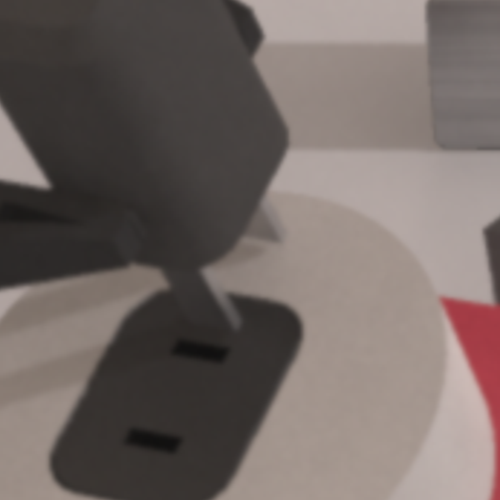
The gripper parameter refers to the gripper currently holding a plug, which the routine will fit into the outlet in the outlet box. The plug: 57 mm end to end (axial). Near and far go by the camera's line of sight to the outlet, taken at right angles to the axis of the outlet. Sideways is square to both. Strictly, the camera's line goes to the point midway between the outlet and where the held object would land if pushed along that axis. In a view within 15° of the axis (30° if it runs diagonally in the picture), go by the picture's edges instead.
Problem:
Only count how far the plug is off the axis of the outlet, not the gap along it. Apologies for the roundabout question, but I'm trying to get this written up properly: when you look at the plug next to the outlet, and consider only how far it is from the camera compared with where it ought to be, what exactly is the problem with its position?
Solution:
It's too far from the camera

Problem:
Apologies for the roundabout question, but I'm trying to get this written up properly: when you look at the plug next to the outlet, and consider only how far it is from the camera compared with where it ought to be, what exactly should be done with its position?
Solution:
Move it closer to the camera

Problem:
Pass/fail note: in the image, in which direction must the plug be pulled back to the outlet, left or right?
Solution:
Left

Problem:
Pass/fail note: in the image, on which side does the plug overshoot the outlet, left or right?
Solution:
Right

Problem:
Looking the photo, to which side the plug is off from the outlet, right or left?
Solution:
Right

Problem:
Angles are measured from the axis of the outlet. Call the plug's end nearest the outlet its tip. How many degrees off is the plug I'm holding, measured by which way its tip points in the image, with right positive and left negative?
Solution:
2°

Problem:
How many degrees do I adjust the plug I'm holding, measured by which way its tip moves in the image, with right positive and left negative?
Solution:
-2°
